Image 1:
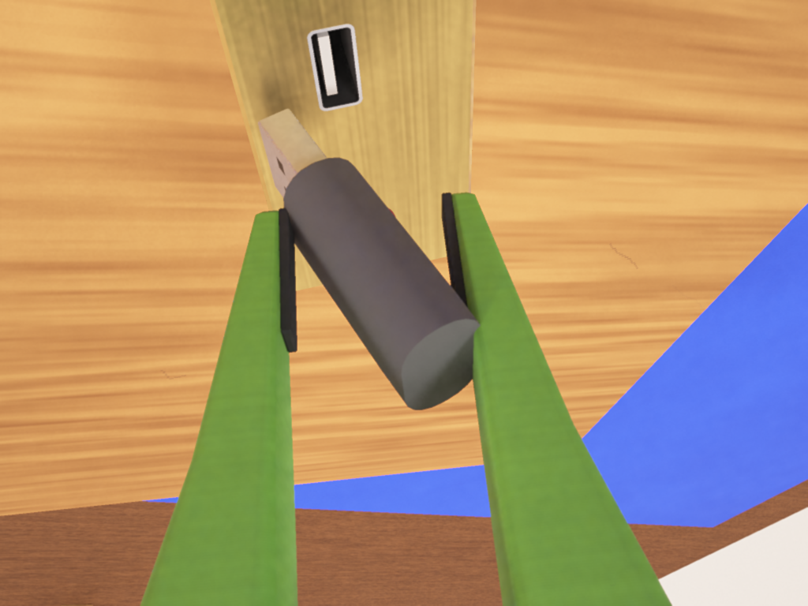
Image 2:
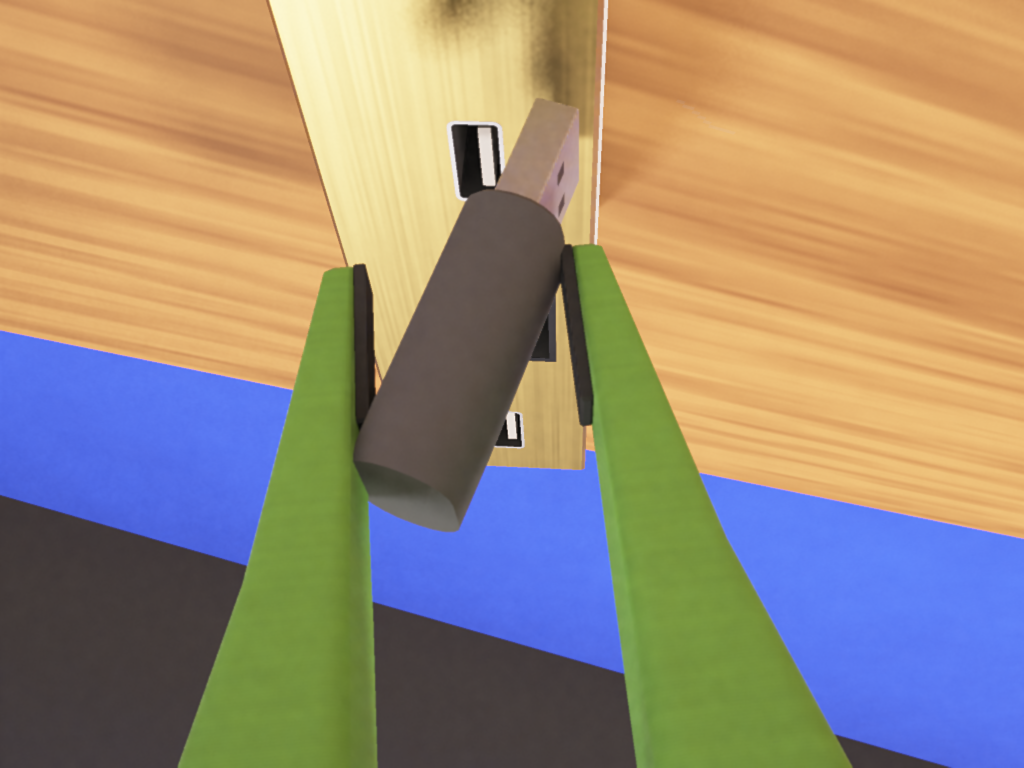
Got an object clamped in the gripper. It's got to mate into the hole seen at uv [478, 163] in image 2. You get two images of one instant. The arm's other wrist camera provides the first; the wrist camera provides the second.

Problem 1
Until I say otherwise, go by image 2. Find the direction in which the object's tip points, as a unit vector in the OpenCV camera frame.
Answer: [0.35, -0.86, 0.38]
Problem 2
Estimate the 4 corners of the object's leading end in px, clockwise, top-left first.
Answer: (536,95), (579,106), (579,180), (539,169)
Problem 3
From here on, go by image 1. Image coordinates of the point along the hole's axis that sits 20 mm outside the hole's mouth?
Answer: (370,184)
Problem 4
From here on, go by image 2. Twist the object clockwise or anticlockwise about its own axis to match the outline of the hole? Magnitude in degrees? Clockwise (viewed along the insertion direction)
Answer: 0.0 deg
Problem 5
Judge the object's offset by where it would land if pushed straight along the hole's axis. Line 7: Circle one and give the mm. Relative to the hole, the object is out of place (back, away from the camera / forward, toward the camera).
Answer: Forward, toward the camera, 9.0 mm
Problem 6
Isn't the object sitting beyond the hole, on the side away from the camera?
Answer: No
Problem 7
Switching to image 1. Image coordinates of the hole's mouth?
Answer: (336,69)
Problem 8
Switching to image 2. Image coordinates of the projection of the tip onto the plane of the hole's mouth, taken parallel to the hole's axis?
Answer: (560,113)
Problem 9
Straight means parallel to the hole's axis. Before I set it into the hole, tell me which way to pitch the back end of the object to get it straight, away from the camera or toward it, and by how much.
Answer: Toward the camera by 5.5°
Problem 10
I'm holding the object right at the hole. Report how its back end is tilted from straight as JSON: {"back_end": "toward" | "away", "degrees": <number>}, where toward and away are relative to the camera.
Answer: {"back_end": "away", "degrees": 5.5}
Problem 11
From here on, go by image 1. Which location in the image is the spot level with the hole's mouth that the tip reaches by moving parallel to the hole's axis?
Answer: (277,129)
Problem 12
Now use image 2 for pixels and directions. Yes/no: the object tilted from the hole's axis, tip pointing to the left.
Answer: no
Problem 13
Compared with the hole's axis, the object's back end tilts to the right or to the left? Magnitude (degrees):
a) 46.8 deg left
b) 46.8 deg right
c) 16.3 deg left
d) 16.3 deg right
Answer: c
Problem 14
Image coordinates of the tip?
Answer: (558,139)
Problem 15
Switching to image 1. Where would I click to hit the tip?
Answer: (281,148)
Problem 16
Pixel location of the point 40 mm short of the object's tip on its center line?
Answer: (439,362)
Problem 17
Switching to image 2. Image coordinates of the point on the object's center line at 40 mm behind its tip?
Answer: (406,491)
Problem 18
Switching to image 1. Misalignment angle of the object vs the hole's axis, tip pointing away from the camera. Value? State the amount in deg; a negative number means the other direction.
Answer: 3.1
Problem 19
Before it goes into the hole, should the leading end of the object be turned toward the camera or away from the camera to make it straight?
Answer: toward
